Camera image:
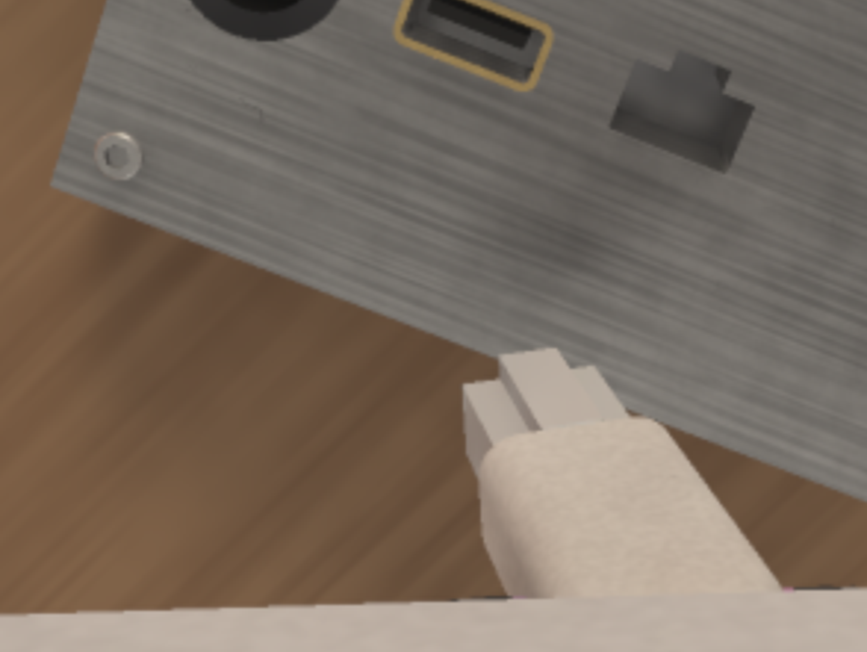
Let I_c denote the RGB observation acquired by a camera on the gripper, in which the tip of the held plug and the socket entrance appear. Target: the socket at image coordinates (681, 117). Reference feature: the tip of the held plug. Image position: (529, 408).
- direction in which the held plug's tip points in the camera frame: [-0.25, -0.38, 0.89]
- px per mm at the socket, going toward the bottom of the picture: 10.7
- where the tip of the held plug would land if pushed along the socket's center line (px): (540, 345)
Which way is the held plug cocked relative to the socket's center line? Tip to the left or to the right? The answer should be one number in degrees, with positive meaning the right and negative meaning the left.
-17
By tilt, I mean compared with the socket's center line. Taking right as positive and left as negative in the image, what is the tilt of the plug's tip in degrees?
-17°
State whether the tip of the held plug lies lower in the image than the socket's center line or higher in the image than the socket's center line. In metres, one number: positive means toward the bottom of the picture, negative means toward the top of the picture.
0.0223
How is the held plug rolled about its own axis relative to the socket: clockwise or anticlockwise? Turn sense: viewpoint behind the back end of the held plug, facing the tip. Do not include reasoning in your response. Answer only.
anticlockwise
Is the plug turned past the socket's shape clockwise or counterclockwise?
counterclockwise
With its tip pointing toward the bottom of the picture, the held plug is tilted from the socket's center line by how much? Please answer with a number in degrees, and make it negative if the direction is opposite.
-6
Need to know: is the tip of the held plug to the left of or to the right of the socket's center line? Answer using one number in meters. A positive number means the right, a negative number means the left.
-0.0132
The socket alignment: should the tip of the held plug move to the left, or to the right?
right
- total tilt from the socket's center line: 18 degrees
